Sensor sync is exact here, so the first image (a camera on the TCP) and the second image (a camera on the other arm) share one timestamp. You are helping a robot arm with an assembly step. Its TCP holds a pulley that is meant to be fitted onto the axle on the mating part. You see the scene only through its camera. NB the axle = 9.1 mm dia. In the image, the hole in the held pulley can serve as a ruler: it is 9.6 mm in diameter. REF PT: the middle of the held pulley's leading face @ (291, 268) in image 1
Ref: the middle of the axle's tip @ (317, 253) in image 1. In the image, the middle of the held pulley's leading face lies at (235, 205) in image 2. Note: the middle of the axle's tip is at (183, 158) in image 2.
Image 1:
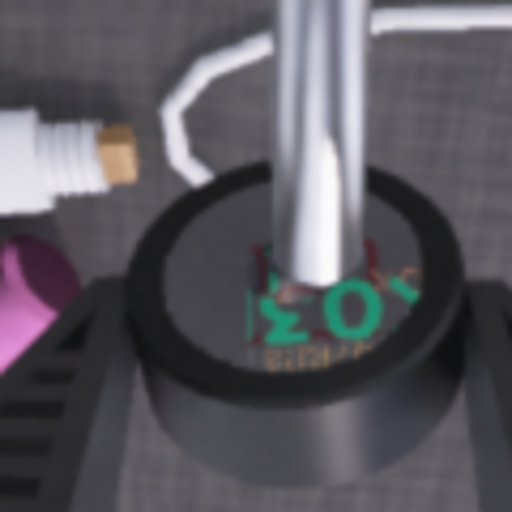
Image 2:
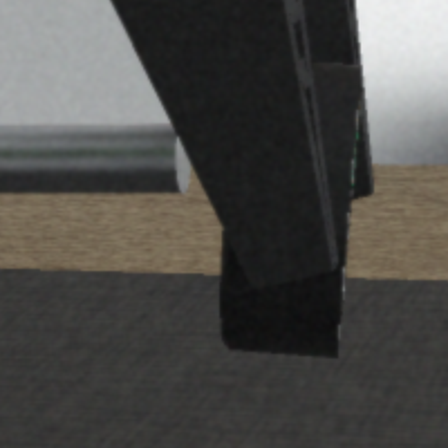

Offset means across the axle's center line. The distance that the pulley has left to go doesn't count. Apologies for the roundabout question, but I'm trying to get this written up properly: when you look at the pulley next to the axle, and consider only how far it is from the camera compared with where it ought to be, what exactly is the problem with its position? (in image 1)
It's too far from the camera
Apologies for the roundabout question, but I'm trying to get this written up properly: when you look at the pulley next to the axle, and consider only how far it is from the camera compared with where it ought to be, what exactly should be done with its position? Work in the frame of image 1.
Move it closer to the camera
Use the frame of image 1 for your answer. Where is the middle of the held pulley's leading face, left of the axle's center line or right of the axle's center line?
Left
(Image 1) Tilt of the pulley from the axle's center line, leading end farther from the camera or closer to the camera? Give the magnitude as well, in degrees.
5.6° closer
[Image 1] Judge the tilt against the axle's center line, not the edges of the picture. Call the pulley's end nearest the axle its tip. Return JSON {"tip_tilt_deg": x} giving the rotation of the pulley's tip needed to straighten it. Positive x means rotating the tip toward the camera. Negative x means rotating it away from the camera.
{"tip_tilt_deg": -5.6}
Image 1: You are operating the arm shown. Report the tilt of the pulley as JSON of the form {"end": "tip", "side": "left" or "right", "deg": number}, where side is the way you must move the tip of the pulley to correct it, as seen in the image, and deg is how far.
{"end": "tip", "side": "right", "deg": 5.2}
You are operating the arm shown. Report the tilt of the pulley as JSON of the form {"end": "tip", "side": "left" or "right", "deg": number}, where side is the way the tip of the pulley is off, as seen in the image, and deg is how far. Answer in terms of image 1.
{"end": "tip", "side": "left", "deg": 5.2}
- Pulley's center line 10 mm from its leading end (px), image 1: (299, 328)
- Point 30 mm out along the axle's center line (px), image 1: (313, 448)
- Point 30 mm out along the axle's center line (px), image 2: (414, 157)
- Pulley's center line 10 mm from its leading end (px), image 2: (312, 211)
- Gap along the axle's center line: 7.1 mm
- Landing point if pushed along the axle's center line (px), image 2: (181, 205)
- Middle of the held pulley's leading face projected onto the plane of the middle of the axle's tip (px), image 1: (292, 218)
